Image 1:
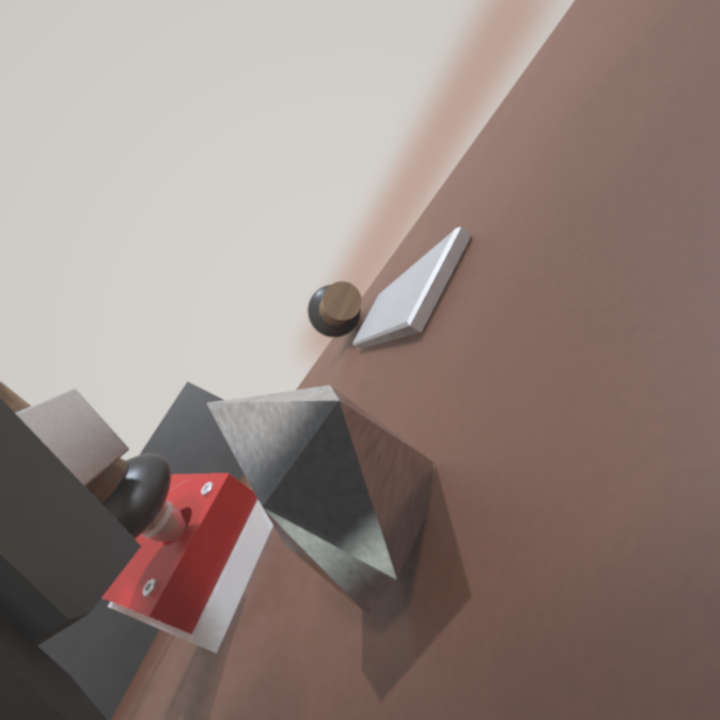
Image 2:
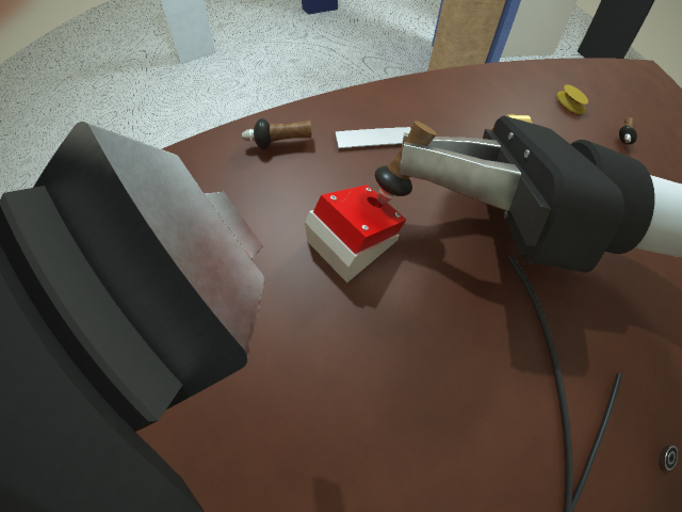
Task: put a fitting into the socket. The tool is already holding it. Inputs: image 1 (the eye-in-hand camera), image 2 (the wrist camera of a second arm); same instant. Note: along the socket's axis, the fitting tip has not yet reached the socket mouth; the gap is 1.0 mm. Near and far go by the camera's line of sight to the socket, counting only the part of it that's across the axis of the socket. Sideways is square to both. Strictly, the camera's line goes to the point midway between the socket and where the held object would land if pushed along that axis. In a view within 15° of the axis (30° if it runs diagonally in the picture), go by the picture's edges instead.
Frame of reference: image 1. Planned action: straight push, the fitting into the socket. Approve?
No. Move the fitting 1.0 mm up in the image and 4.9 mm farther from the camera. Then guide it straight in.
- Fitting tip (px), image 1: (178, 531)
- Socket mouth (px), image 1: (176, 525)
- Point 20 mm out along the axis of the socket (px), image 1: (118, 491)
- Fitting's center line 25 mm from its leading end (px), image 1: (101, 486)
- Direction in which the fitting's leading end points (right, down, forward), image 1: [0.54, 0.67, 0.51]
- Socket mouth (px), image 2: (374, 202)
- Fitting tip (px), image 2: (381, 201)
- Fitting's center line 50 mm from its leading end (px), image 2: (418, 139)
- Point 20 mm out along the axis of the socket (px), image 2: (388, 178)
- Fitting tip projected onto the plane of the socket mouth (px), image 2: (380, 202)
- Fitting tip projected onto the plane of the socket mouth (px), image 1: (181, 532)

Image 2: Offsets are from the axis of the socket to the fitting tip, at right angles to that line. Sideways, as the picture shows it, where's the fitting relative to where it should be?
Too far right

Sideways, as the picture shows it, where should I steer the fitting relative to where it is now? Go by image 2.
Further left

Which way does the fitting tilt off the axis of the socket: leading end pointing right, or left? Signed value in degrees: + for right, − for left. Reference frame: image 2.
0
